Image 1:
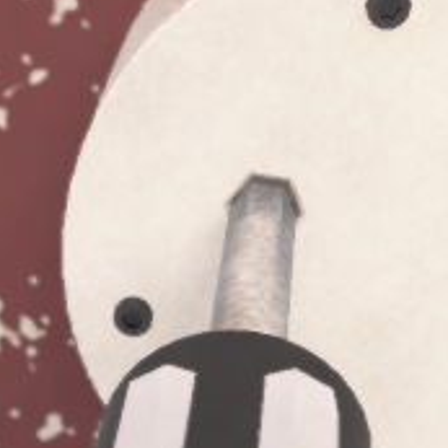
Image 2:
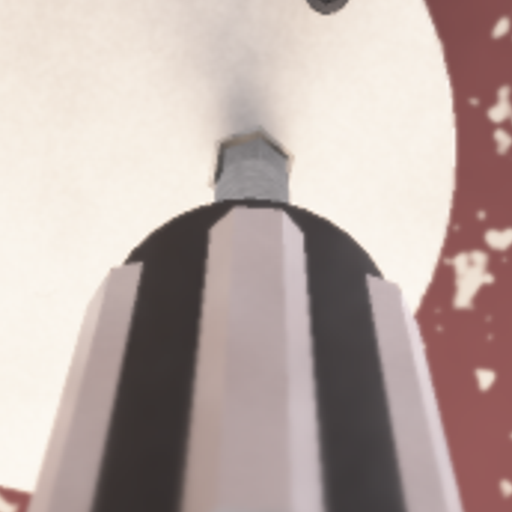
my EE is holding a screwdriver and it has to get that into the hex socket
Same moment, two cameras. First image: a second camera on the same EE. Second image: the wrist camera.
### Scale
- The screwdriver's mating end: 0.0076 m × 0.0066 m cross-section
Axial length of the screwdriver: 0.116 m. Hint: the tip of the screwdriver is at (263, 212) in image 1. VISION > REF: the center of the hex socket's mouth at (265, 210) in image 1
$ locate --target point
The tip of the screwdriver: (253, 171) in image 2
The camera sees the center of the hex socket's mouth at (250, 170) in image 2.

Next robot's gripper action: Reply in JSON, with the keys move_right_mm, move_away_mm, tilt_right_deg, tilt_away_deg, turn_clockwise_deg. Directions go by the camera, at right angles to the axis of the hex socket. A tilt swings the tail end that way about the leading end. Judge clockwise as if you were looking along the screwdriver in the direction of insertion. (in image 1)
{"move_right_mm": 0.2, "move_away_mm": 0.1, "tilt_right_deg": 0, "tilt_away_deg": 0, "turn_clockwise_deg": 0}
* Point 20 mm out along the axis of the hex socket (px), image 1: (256, 286)
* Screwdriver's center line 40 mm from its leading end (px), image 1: (243, 380)
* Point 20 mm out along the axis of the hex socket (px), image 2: (249, 222)
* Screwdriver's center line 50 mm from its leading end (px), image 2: (249, 330)
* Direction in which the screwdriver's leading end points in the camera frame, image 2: [0.02, -0.38, 0.92]
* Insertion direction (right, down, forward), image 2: [0.02, -0.38, 0.92]
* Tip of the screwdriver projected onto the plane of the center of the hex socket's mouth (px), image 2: (253, 170)
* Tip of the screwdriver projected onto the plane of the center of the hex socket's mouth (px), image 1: (263, 209)
